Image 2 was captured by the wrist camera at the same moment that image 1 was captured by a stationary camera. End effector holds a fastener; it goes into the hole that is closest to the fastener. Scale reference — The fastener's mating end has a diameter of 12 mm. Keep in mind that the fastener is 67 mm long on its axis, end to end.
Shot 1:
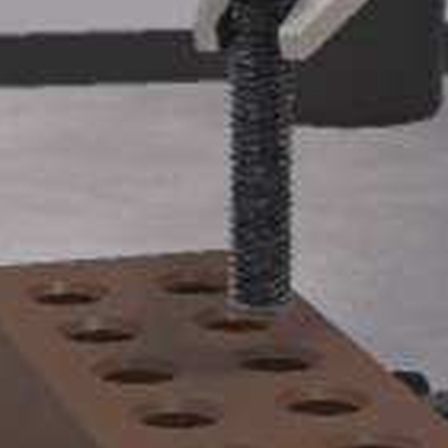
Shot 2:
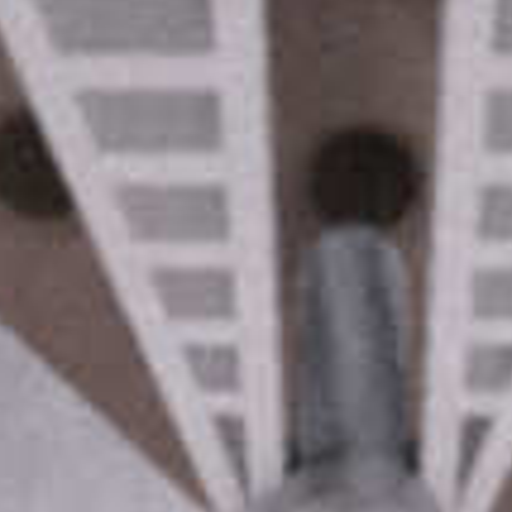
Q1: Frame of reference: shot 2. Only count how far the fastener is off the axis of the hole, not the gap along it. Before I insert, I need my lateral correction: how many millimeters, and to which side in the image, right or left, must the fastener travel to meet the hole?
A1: 1.3 mm, right
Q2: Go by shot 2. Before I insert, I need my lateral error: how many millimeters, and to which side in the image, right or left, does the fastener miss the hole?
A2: 1.3 mm, left
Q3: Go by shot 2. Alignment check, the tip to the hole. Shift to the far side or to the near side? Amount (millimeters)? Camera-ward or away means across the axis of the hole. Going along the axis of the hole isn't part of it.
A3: near side, 5.4 mm
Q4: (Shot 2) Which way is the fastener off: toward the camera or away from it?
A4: Away from the camera, 5.4 mm.
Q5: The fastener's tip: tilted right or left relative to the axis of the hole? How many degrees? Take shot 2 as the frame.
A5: 0°
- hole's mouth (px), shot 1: [278, 358]
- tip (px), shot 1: [260, 303]
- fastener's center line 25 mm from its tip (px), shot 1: [260, 170]
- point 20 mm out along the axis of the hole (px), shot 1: [279, 253]
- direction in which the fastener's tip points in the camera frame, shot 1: [-0.01, 0.95, 0.30]
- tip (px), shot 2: [352, 273]
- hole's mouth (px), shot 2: [363, 188]
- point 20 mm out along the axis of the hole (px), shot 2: [363, 259]
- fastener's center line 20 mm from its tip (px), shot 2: [352, 353]
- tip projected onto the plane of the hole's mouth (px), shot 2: [352, 232]
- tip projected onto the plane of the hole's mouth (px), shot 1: [259, 365]
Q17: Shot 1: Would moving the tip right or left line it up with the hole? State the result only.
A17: right
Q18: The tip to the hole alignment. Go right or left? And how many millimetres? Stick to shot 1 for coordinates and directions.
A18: right, 3.4 mm
